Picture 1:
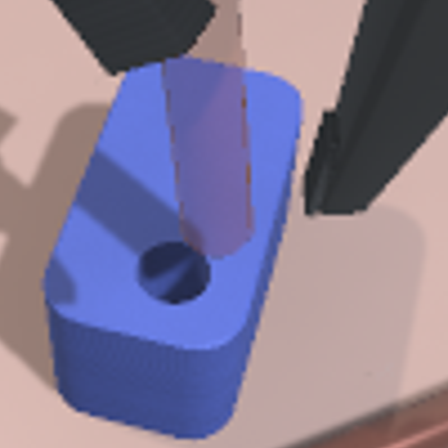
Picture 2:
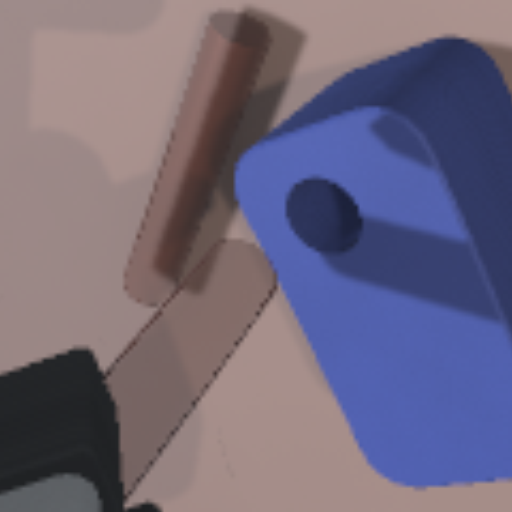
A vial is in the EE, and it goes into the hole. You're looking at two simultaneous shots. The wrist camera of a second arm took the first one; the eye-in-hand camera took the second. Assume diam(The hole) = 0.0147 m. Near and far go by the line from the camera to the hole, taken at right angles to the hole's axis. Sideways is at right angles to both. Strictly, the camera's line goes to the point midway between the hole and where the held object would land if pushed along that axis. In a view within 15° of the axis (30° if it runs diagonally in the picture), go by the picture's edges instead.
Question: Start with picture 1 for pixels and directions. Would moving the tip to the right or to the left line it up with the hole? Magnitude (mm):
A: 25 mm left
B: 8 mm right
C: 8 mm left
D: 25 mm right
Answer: C
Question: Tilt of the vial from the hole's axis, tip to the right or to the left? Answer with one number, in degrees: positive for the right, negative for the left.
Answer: 6.0
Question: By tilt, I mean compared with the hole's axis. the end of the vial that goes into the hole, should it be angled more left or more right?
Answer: left
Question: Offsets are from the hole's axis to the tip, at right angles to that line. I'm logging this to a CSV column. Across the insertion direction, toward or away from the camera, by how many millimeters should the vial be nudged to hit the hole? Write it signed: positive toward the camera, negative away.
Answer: -2
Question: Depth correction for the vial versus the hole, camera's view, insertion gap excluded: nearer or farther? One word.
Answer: farther
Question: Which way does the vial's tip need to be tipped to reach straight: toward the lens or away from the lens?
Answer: Away from the lens, by 4.4°.
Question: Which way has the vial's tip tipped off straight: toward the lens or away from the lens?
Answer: Toward the lens, by 4.4°.
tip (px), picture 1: (217, 232)
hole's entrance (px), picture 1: (173, 272)
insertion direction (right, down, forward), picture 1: [0.04, 0.56, 0.83]
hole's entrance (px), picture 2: (323, 216)
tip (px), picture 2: (243, 270)
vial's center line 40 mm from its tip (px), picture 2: (132, 412)
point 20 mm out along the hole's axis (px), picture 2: (268, 271)
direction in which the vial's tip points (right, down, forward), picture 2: [0.49, -0.50, 0.71]
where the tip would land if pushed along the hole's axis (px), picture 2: (287, 227)
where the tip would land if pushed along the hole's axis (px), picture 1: (213, 281)
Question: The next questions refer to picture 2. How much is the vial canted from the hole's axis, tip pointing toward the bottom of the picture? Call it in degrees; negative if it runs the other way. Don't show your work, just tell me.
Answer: -5.5
